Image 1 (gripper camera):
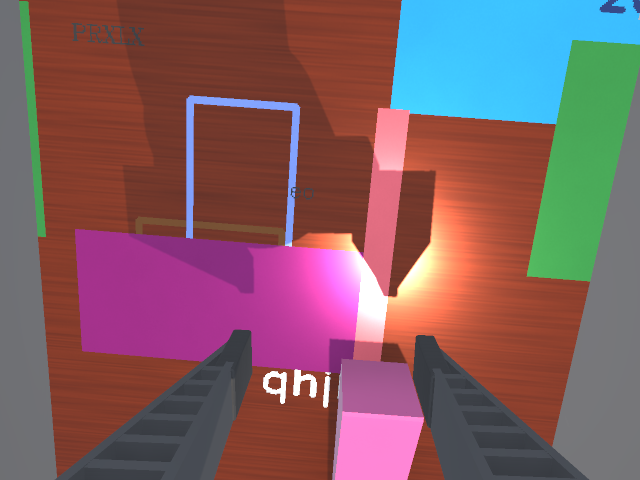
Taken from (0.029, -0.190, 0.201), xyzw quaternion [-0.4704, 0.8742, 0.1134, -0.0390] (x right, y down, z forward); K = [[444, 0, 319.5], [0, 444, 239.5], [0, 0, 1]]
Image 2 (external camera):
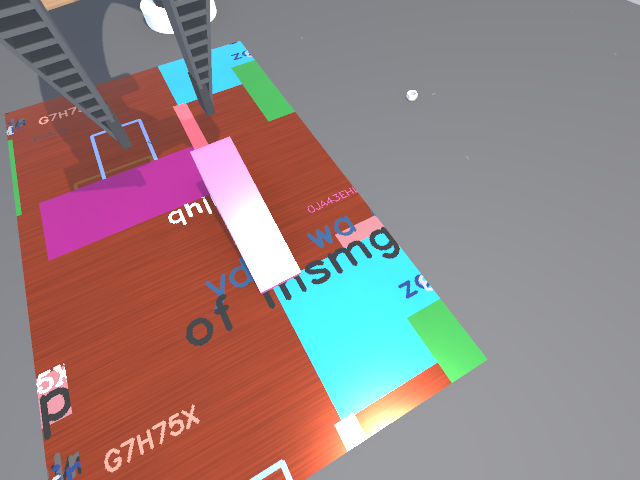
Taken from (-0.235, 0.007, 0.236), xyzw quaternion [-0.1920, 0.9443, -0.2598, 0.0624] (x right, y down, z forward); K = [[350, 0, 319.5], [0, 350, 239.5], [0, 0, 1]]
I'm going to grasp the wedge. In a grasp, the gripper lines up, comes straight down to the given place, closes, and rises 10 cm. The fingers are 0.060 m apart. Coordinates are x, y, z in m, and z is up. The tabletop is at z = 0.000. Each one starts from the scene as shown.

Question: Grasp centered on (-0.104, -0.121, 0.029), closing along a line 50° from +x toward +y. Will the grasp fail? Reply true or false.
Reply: false

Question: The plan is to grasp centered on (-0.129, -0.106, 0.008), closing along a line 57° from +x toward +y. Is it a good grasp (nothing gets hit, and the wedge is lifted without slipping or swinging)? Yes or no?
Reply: Yes

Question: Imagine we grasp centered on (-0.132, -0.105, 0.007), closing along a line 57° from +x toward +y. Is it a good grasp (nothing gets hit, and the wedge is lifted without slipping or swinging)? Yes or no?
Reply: Yes

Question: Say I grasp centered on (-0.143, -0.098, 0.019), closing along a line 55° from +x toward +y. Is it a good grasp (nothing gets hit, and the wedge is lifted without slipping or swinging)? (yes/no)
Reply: no

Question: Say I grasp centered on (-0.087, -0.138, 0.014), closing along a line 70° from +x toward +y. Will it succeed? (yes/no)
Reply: yes

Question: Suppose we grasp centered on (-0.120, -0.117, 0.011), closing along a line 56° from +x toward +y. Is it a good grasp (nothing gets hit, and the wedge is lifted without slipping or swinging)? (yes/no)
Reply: yes

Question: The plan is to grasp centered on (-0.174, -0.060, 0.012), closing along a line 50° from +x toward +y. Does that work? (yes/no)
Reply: no

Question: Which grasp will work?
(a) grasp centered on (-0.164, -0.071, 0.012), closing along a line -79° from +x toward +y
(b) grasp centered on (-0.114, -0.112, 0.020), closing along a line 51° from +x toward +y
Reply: (b)
